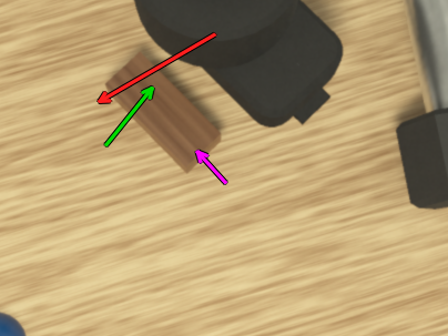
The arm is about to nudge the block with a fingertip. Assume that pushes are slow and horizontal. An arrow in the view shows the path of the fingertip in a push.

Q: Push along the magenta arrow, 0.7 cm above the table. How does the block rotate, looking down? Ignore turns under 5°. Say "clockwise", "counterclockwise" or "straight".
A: straight
